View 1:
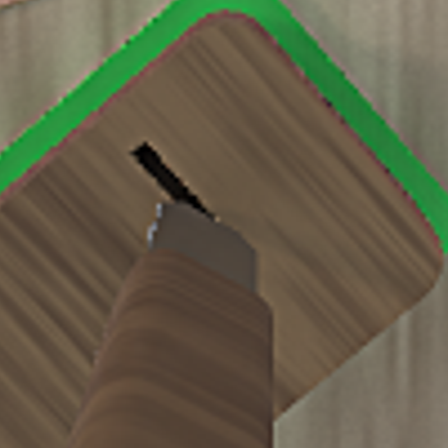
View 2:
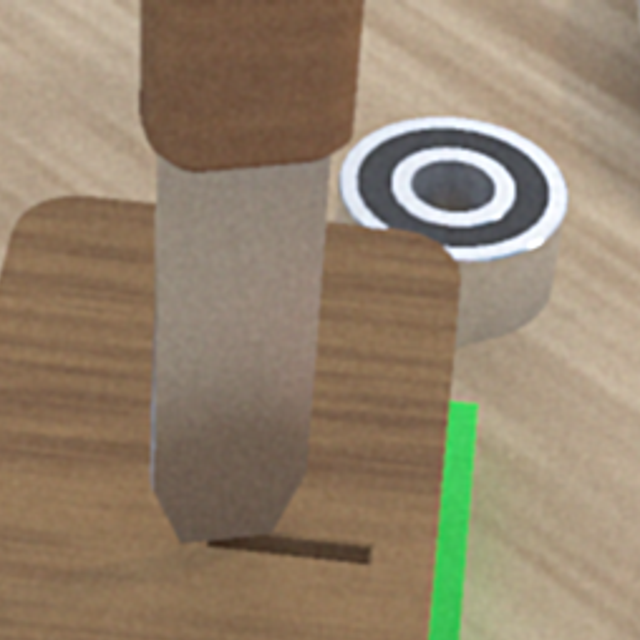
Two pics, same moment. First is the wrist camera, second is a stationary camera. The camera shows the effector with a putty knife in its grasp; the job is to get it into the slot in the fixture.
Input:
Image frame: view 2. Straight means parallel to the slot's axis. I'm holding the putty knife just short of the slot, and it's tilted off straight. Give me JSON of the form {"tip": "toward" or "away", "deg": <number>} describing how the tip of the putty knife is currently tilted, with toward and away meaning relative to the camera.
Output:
{"tip": "toward", "deg": 4}
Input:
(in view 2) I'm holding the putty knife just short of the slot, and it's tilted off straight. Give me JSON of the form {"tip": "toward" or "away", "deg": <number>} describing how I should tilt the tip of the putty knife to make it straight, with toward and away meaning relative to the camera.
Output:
{"tip": "away", "deg": 4}
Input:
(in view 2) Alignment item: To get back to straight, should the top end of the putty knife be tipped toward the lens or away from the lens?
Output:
The top end should be tipped 4° toward the lens.
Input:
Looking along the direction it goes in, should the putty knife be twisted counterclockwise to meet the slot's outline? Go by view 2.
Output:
No.
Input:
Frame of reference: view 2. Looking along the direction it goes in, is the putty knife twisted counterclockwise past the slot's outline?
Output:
Yes.
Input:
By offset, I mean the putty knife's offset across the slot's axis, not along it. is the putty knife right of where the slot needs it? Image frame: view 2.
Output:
no
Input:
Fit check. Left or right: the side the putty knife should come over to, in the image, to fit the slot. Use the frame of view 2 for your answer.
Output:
Right
